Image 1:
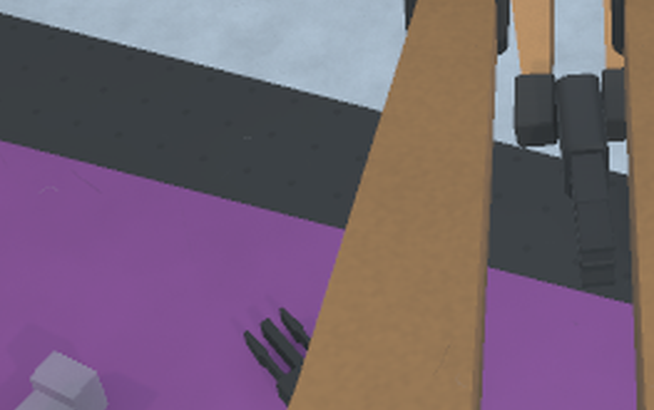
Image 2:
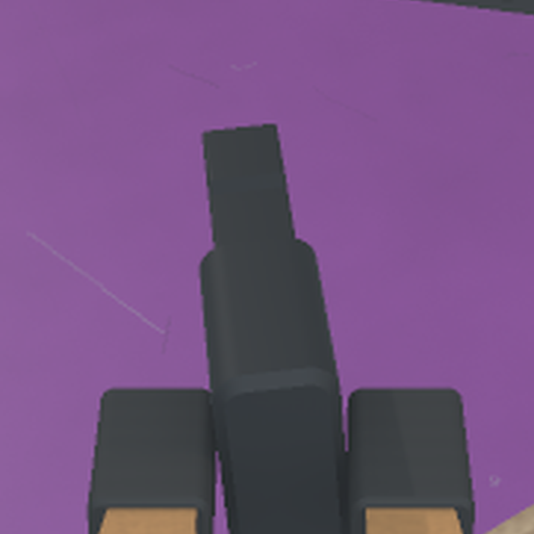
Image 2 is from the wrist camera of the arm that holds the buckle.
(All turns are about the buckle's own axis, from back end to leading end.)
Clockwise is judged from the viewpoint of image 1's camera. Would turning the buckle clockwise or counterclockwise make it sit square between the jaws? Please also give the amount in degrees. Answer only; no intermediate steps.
counterclockwise, 5°
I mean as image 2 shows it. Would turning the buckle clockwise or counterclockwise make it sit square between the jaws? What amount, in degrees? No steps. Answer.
clockwise, 5°
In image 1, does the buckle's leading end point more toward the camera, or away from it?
toward
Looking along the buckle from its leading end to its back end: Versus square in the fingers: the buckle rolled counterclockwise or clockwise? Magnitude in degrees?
clockwise, 5°
